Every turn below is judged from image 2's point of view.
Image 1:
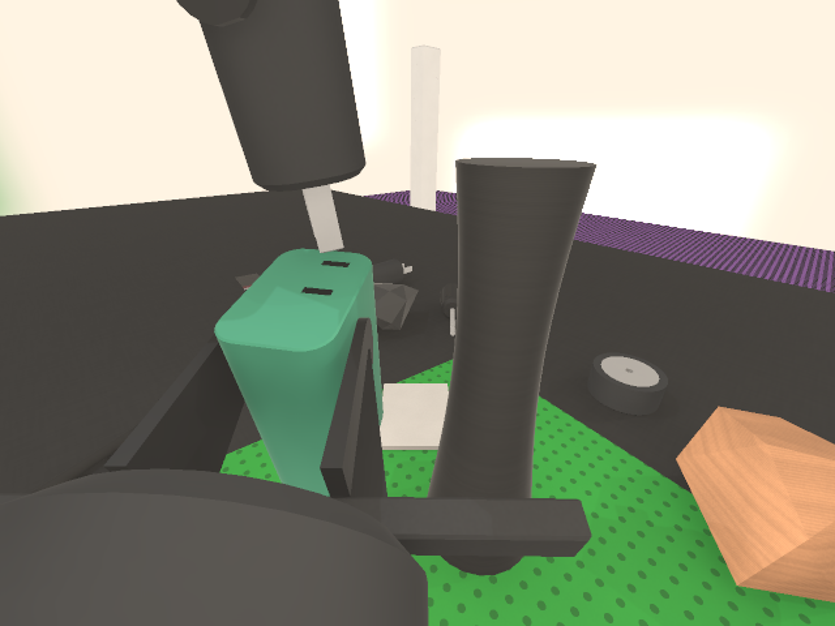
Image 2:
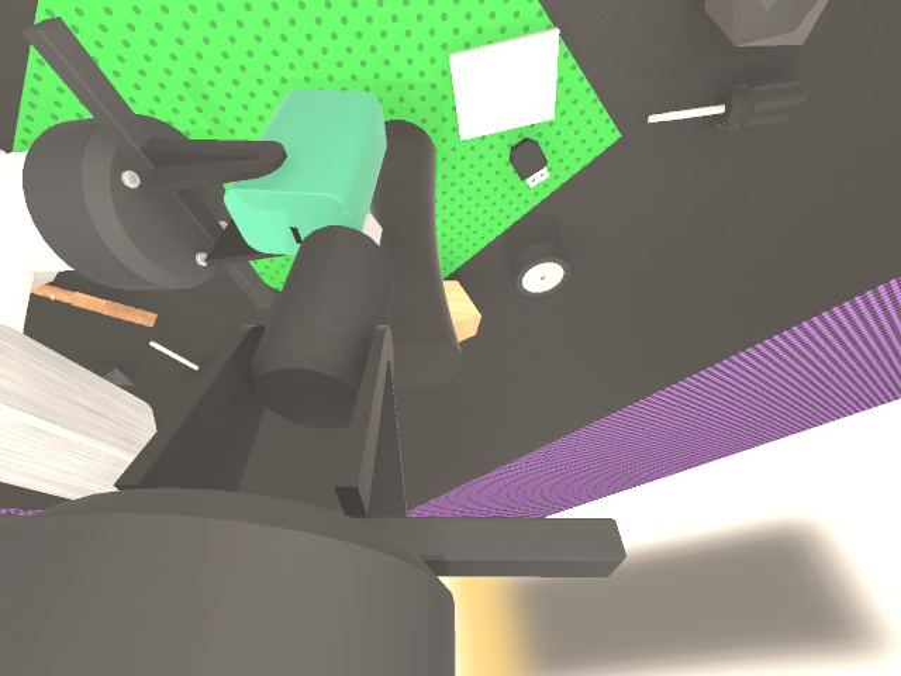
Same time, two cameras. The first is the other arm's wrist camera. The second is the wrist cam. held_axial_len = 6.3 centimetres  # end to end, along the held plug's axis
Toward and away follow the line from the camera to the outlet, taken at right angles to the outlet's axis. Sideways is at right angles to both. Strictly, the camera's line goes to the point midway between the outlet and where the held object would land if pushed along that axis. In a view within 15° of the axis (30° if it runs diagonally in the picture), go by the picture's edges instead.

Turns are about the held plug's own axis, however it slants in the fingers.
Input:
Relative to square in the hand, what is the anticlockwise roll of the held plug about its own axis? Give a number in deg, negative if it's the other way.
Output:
29
